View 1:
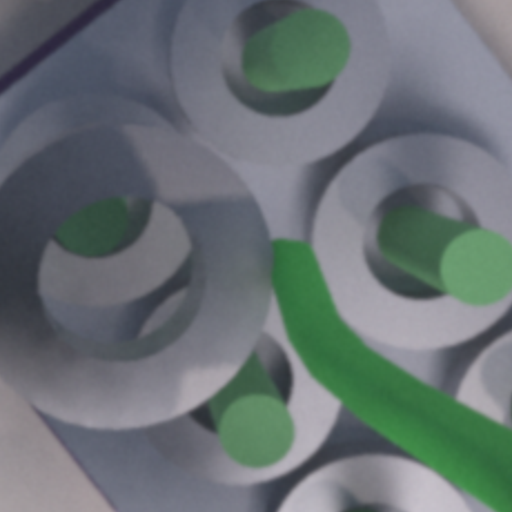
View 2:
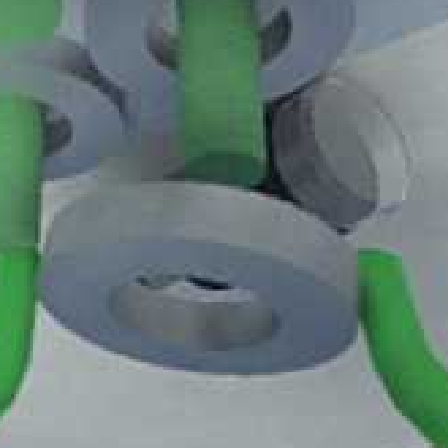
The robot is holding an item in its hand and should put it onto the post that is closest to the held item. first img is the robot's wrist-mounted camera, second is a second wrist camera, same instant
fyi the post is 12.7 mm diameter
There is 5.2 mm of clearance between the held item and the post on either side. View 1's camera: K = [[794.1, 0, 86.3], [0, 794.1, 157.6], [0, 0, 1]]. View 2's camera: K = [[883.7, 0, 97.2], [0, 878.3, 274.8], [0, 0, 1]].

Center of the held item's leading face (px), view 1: [115, 265]
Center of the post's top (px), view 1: [90, 218]
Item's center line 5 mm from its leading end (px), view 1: [120, 275]
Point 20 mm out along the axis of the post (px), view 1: [84, 237]
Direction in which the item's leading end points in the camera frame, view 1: [-0.12, -0.12, 0.99]
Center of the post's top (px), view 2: [223, 172]
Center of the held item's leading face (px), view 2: [199, 265]
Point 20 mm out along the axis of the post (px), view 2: [228, 297]
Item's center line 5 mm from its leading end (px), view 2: [194, 298]
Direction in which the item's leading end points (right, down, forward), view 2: [0.18, -0.88, 0.43]
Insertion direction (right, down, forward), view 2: [0.02, -0.92, 0.38]
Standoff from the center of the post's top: 17.1 mm
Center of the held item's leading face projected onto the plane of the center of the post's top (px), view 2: [196, 157]
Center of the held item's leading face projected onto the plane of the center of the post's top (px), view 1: [115, 245]
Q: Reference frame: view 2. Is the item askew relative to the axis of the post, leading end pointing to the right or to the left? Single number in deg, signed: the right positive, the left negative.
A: +9
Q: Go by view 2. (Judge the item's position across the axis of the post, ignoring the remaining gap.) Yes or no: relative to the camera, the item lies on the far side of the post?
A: No
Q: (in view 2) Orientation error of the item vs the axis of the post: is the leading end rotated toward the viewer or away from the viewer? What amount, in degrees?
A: Away, 5°
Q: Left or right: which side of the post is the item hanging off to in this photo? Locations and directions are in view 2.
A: left
